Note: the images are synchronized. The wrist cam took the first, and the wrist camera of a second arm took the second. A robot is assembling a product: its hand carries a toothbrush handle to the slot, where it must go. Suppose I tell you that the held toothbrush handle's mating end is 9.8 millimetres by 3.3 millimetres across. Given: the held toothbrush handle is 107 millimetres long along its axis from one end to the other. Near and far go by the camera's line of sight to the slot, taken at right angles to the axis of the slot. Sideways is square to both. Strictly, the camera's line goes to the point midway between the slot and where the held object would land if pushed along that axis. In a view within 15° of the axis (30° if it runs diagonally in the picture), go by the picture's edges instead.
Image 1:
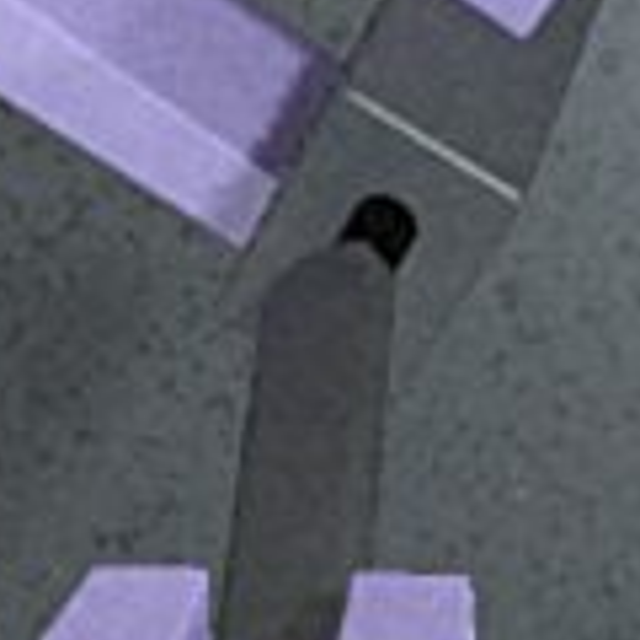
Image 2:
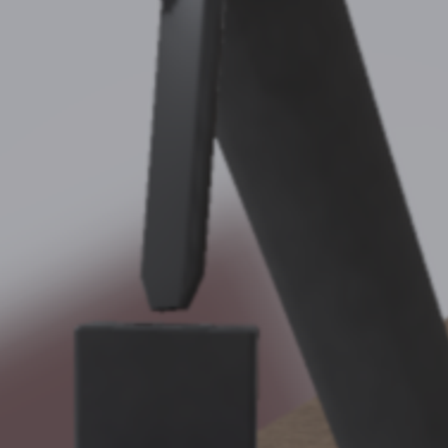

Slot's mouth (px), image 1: (362, 260)
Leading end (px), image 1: (332, 260)
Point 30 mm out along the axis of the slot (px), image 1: (253, 492)
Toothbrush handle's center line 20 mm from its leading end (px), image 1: (311, 450)
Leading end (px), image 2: (169, 309)
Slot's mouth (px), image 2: (170, 325)
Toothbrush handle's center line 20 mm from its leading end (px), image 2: (182, 143)
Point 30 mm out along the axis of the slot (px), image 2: (172, 64)
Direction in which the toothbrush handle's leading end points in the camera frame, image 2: [-0.07, 1.00, -0.04]
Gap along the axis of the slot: 1.9 mm
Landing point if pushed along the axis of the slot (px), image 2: (169, 325)
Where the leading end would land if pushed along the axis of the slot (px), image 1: (339, 246)

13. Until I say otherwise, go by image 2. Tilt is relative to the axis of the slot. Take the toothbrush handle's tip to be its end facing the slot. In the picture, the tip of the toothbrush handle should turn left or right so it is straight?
right

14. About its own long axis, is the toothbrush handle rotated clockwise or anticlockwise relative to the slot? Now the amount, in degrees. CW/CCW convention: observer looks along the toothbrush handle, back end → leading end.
42° clockwise

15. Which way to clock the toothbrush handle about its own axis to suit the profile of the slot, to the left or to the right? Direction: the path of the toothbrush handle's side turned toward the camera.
Right

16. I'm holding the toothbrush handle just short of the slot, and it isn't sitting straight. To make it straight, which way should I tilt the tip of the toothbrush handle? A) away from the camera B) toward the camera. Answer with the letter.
A

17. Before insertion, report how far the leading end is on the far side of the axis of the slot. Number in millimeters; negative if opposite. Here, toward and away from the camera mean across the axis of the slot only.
-1.9

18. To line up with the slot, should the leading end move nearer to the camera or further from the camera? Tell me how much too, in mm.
1.9 mm further

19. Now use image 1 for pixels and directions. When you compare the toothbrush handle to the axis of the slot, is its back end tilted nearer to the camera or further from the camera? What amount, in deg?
4° further

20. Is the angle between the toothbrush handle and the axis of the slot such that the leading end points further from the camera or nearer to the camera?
Nearer
